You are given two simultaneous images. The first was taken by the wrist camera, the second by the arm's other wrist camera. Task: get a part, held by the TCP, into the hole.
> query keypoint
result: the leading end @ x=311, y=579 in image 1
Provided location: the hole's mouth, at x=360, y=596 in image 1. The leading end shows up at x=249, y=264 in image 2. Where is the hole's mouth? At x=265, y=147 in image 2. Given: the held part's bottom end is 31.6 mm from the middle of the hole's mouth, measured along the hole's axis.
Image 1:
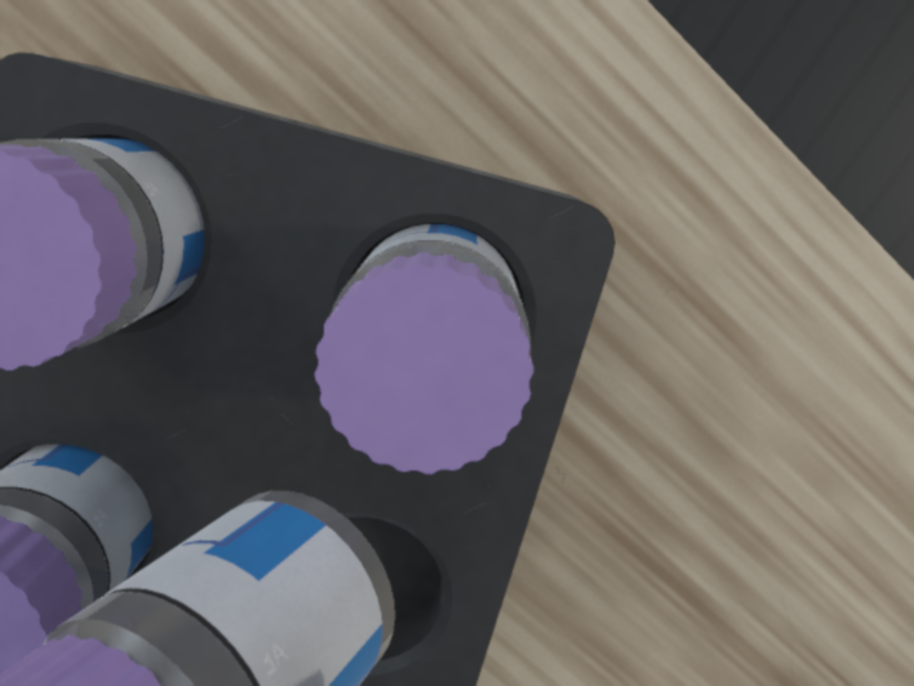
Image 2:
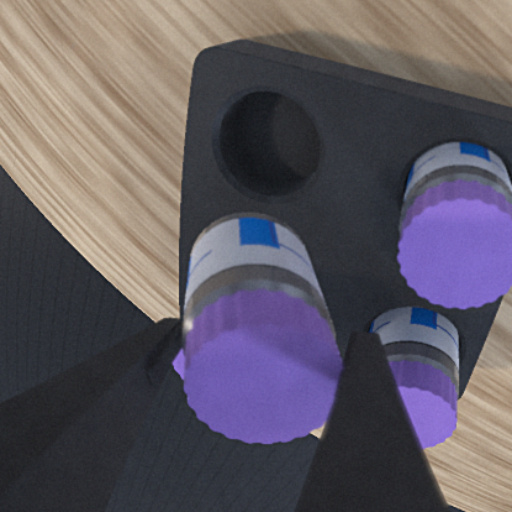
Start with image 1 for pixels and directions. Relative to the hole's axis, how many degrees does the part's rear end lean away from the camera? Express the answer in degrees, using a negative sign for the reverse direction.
+8
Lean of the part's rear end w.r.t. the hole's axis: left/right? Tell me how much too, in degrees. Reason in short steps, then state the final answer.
Leading end at x=311, y=579
20 mm back along its center line: x=229, y=653
If it were straight, that would be at x=283, y=659
The difference has a component of 54.7 px left
At about 7.15 px/mm, that's 54.7 / 7.15 = 7.7 mm
Its rear end leans asin(7.7 / 20) = 23° that way, so its leading end points right
Answer: left, 23°
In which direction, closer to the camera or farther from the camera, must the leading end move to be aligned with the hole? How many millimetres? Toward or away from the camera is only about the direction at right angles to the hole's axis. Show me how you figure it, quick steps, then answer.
Image 1: leading end at x=311, y=579, hole at x=360, y=596
Image 2: leading end at x=249, y=264, hole at x=265, y=147
Let g be the gap along the axis, d the offset away from image 1's camera, and s the offset to the right in image 1
s ≈ -9.6 mm
In image 1 it looks -1.1 mm out along the axis: 0.56 g + 0.83 d + 0.04 s = -1.1
In image 2 it looks 25.7 mm out along the axis: 0.46 g - 0.72 d + 0.52 s = 25.7
Solving: g = 31.8 mm, d = -22.3 mm
Answer: farther, 22.3 mm
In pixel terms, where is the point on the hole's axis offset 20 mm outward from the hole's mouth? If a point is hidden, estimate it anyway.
x=346, y=658
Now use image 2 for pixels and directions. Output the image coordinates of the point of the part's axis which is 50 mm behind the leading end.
x=265, y=384
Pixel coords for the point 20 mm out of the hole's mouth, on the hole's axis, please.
x=242, y=168
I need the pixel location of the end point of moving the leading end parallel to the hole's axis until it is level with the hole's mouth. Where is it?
x=282, y=216
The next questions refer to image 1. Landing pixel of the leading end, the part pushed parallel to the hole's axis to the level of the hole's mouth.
x=341, y=493
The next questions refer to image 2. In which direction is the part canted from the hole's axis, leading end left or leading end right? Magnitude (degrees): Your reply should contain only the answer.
left, 24°
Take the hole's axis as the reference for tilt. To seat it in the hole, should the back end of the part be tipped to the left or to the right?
left
